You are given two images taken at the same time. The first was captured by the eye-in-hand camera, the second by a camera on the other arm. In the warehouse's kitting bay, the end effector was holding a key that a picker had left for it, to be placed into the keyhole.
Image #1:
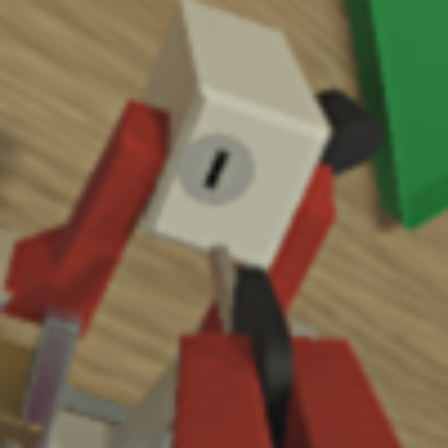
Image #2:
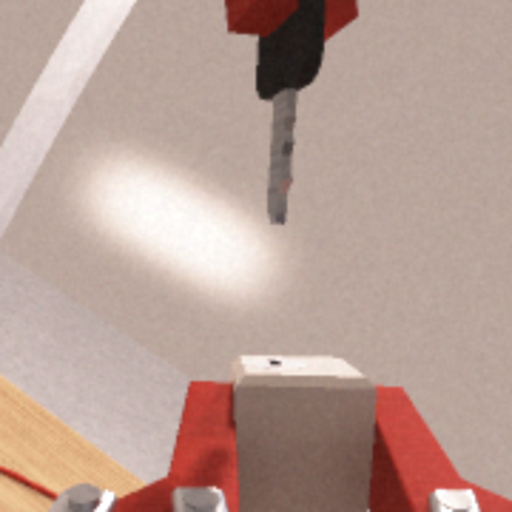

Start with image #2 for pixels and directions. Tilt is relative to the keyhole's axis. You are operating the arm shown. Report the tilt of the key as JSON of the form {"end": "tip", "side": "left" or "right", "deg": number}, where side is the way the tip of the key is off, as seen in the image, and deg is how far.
{"end": "tip", "side": "left", "deg": 3}

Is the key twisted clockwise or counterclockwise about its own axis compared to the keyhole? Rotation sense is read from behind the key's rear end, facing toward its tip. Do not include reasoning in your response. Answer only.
Counterclockwise

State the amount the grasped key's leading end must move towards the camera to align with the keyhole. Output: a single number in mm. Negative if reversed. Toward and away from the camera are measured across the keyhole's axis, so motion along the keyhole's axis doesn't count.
-4

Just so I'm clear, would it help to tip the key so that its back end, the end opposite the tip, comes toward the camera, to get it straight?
Yes
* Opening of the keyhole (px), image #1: (216, 169)
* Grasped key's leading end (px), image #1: (215, 255)
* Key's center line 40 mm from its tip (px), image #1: (260, 404)
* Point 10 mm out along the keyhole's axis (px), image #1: (221, 193)
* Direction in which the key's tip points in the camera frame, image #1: [-0.03, -0.43, 0.90]
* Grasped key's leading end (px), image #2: (277, 224)
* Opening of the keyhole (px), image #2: (275, 363)
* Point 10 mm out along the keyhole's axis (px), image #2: (277, 308)
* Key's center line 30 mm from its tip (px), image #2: (287, 61)
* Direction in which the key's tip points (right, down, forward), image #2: [-0.07, 0.99, 0.11]
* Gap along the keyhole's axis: 25 mm
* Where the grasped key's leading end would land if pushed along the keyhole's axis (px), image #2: (273, 366)
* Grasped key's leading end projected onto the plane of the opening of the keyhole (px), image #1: (203, 188)

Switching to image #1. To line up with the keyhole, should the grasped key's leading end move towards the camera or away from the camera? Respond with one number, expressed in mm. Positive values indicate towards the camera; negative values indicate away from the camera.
3

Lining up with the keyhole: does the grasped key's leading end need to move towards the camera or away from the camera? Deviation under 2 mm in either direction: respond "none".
Towards

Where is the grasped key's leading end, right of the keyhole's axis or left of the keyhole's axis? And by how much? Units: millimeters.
Left, 3 mm
